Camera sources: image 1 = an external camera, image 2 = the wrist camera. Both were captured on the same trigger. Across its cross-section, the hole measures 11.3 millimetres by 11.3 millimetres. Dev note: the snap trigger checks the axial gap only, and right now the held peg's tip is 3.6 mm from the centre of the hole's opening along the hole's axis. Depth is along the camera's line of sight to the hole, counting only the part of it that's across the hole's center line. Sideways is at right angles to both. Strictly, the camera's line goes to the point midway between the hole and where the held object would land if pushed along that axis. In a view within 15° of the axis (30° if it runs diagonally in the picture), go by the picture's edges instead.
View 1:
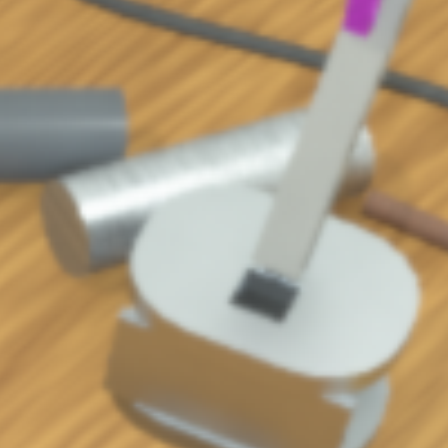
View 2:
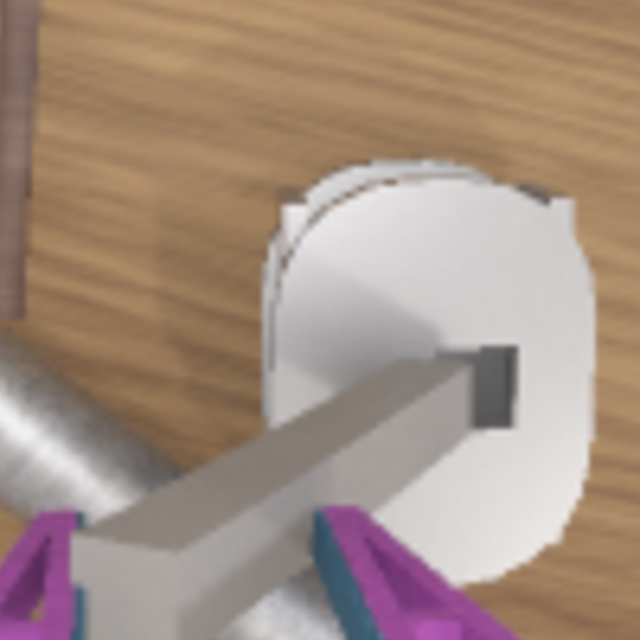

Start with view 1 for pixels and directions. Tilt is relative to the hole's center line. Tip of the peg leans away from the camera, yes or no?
No
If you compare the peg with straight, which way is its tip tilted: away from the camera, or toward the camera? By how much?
Toward the camera, 26 degrees
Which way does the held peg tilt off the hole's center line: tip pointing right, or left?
left
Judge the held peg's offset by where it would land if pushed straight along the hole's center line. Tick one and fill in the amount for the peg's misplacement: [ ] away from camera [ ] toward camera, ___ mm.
Away from camera, 6 mm
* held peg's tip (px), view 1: (278, 263)
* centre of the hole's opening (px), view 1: (265, 295)
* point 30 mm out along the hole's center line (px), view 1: (293, 194)
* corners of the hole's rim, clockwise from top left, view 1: (248, 267), (301, 287), (281, 323), (228, 303)
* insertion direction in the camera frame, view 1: [0.01, 0.65, 0.76]
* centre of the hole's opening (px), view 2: (475, 389)
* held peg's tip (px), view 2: (434, 397)
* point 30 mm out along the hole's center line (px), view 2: (521, 449)
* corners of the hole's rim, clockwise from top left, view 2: (435, 349), (517, 347), (514, 427), (433, 431)
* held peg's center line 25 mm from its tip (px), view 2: (370, 441)
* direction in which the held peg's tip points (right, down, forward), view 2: [0.50, 0.02, 0.86]
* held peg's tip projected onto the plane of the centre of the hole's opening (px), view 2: (430, 391)
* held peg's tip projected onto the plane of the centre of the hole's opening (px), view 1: (275, 275)
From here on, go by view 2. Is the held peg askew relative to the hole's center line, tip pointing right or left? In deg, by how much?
27° right
